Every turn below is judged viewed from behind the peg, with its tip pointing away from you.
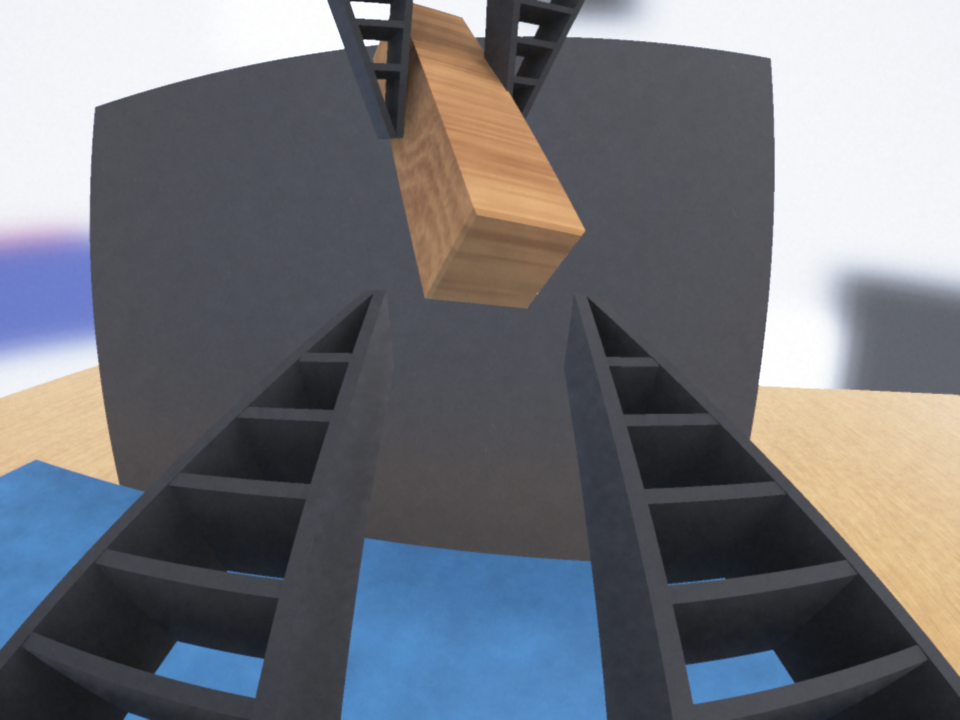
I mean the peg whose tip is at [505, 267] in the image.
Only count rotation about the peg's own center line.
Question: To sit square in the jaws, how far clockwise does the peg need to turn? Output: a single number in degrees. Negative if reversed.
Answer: 9
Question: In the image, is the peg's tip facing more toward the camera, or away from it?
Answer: Toward
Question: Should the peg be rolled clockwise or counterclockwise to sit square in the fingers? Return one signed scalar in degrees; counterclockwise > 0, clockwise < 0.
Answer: -9
